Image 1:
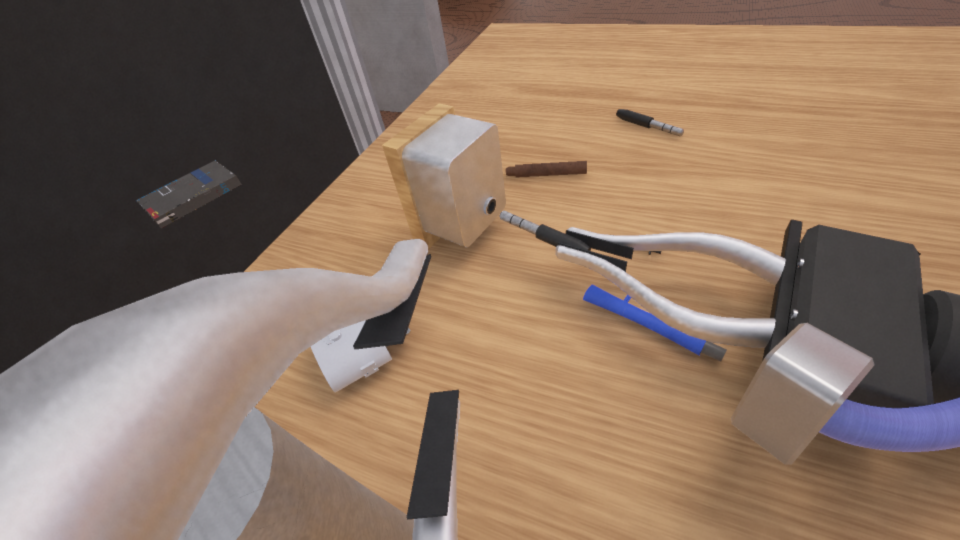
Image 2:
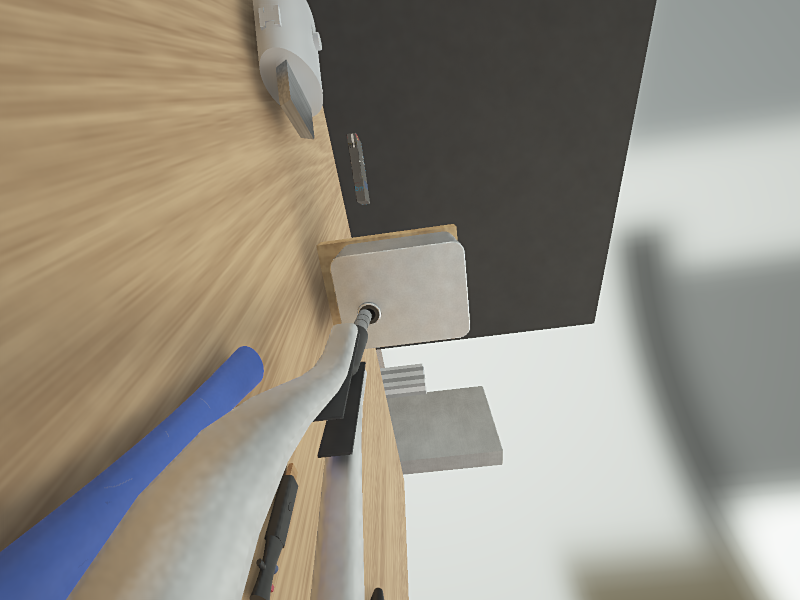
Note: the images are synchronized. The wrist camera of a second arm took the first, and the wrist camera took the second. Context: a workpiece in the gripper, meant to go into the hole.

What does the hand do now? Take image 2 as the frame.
Swing the workpiece's tail end 2.4 degrees right and 5.2 degrees farther from the camera, pivoting on its tip. Shift the workpiece 1.7 mm right and 3.4 mm farther from the camera. Then guide it straight in.
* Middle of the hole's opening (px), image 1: x=491, y=206
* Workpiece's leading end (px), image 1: x=501, y=214
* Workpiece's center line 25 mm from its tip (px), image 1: x=533, y=228
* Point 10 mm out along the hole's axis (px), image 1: x=504, y=210
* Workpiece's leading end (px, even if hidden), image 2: x=365, y=315
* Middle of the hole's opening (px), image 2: x=368, y=314
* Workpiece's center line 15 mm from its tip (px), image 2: x=361, y=324
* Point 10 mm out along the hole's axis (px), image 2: x=367, y=322
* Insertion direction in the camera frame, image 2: [0.01, -0.33, 0.94]
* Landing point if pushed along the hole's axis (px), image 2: x=367, y=307
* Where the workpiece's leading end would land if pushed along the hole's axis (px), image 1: x=488, y=210
